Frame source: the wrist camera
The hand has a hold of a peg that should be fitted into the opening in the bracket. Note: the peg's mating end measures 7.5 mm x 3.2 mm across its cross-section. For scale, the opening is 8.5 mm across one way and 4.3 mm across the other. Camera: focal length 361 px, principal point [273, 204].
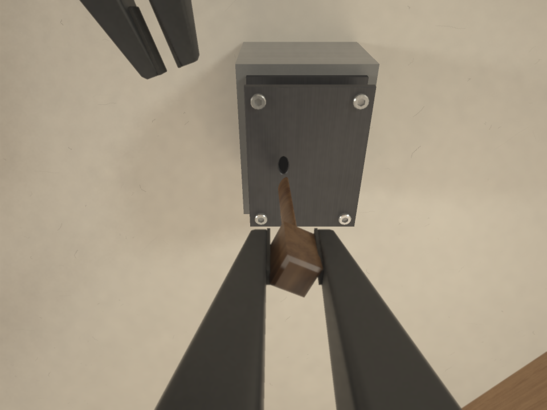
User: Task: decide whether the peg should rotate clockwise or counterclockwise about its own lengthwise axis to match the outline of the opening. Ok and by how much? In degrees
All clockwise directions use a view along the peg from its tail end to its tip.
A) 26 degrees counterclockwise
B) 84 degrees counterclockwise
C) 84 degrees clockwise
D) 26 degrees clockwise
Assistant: A
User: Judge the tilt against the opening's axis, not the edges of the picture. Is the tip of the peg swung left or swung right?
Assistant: It's swung left.
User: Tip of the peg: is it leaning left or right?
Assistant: Left.
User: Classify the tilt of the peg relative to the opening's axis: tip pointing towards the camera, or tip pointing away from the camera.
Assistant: away
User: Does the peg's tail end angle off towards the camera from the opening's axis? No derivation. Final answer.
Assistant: yes
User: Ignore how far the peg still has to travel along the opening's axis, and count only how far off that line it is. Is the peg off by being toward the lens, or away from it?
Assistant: Away from the lens, 5.0 mm.
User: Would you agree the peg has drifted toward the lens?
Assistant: No
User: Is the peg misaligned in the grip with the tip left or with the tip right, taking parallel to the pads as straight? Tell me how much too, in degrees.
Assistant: left, 2 degrees
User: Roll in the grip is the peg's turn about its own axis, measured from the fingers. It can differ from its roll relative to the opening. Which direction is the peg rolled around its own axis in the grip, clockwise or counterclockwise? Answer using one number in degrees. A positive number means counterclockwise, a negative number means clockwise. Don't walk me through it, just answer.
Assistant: -26
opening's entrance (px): [283, 165]
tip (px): [283, 184]
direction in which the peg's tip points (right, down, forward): [-0.03, -0.43, 0.90]
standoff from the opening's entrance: 7.6 mm
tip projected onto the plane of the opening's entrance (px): [282, 175]
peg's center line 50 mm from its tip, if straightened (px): [286, 266]
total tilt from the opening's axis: 9 degrees
